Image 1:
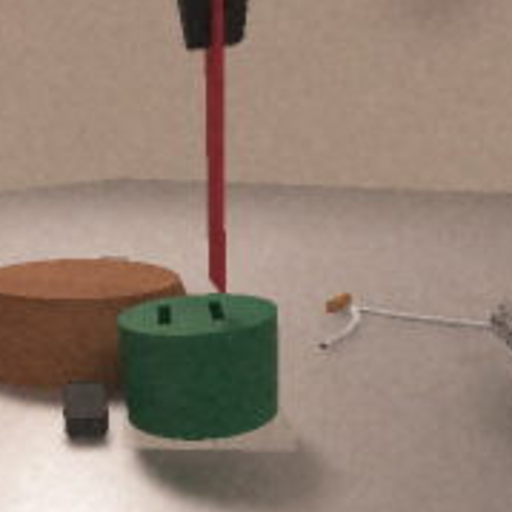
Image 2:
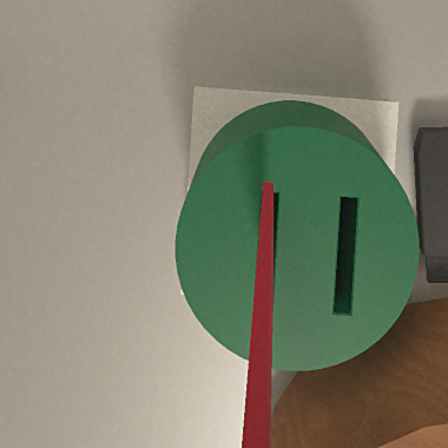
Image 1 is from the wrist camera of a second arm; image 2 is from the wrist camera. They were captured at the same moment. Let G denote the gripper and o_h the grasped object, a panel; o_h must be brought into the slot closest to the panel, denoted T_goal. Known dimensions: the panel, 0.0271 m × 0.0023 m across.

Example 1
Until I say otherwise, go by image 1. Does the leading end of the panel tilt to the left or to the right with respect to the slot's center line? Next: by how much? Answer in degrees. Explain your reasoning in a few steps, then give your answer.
Leading end at x=216, y=285
50 mm back along its center line: x=214, y=139
If it were straight, that would be at x=210, y=140
The difference has a component of 4.0 px to the right
At about 2.97 px/mm, that's 4.0 / 2.97 = 1.3 mm
Its back end leans asin(1.3 / 50) = 1° that way, so its leading end points to the left
So: 1 deg left
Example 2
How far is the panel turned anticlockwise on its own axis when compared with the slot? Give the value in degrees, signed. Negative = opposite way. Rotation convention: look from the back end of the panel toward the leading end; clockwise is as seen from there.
4
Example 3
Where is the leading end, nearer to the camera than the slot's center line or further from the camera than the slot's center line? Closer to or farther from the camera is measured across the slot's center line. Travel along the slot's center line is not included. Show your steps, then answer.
Image 1: leading end at x=216, y=285, slot at x=215, y=310
Image 2: leading end at x=268, y=239, slot at x=266, y=250
Let g be the gap along the axis, d the offset away from image 1's camera, and s the offset to the right in image 1
s ≈ 0.7 mm
In image 1 it looks 9.1 mm out along the axis: 0.97 g + 0.25 d = 9.1
In image 2 it looks -2.4 mm out along the axis: 0.36 g + 0.92 d - 0.15 s = -2.4
Solving: g = 11.1 mm, d = -6.9 mm
So: nearer
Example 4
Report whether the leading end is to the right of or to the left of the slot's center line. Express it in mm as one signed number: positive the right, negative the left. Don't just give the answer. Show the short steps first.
Leading end at x=216, y=285, slot at x=215, y=310
Gap along the axis ≈ 11.1 mm
Pushed straight in, it lands at x=218, y=314
Its miss has a component of 1.9 px to the right
Scale that way ≈ 2.65 px/mm
Offset = 1.9 / 2.65 = 0.7 mm
So: 0.7
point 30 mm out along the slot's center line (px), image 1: x=212, y=230
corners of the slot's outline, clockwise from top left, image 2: x=261, y=192, x=279, y=193, x=271, y=309, x=254, y=308
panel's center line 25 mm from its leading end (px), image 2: x=266, y=287
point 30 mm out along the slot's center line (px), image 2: x=268, y=308
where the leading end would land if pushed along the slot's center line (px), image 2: x=267, y=223
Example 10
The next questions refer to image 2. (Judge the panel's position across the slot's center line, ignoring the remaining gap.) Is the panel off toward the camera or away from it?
toward
